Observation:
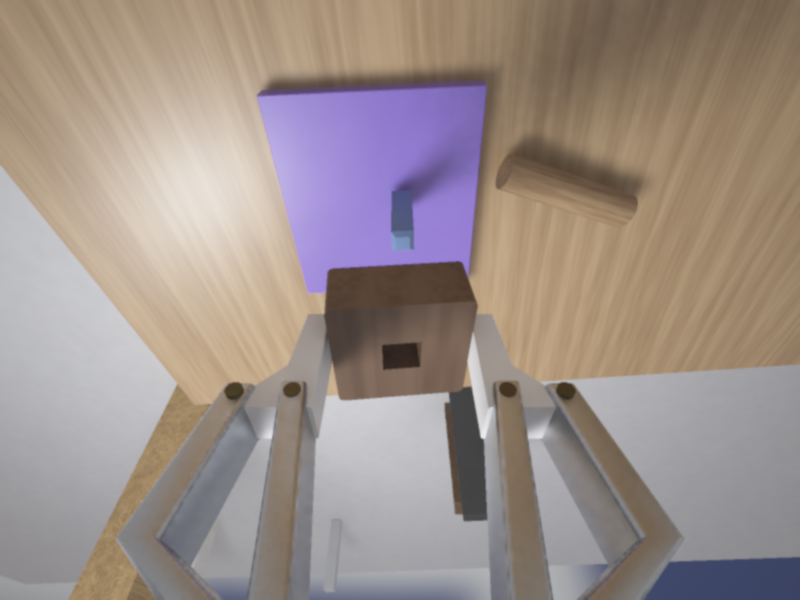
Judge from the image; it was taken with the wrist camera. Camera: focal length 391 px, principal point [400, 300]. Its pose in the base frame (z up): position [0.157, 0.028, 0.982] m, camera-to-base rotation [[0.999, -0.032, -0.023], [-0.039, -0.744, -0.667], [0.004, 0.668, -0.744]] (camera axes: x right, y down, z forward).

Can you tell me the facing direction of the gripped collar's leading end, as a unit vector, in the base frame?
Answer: [-0.09, 0.01, -1.00]
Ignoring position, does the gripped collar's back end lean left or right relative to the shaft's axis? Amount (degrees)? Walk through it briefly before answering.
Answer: Leading end at [396, 313]
10 mm back along its center line: [399, 334]
If it were straight, that would be at [396, 334]
The difference has a component of 2.6 px right
At about 2.93 px/mm, that's 2.6 / 2.93 = 0.9 mm
Its back end leans asin(0.9 / 10) = 5° that way, so its leading end points left
Final answer: Right, 5°
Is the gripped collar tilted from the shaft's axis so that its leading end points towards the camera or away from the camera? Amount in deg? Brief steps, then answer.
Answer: If it were straight, the gripped collar would be seen about 44° from end-on
It's seen about 44° from end-on
Its back end leans 44 - 44 = 0°
Final answer: 0°
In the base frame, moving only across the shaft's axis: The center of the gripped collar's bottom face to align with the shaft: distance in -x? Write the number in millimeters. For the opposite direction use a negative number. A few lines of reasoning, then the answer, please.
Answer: Move right ≈ 2.7 mm, along [1.00, -0.03, 0.00]
Move away from the camera ≈ 1.1 mm, along [-0.03, -1.00, 0.00]
x: 2.7 × 1.0 + 1.1 × -0.03 = 2.7 mm
Final answer: -2.7
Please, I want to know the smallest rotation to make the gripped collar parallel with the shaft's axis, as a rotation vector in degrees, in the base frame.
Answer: [0, -5, 0]
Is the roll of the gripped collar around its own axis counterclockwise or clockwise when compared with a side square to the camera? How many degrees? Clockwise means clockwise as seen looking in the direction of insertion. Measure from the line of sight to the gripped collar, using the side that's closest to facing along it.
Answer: Clockwise, 5°
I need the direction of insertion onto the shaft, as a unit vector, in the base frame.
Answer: [0.00, 0.00, -1.00]
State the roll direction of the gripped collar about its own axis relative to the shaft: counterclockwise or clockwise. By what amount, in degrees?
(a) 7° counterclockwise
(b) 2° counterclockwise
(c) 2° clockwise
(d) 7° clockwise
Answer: c
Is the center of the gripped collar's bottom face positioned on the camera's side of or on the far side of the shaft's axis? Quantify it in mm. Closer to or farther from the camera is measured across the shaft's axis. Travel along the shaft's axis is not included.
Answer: Camera's side, 1.1 mm
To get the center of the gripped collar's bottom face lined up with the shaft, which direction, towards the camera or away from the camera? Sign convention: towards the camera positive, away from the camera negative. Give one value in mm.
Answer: -1.1
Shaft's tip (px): [402, 243]
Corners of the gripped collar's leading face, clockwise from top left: [326, 268], [464, 260], [451, 349], [340, 358]
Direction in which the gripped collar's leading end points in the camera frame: [-0.09, -0.67, 0.74]
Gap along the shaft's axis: 47.0 mm
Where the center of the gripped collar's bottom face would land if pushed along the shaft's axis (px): [396, 241]
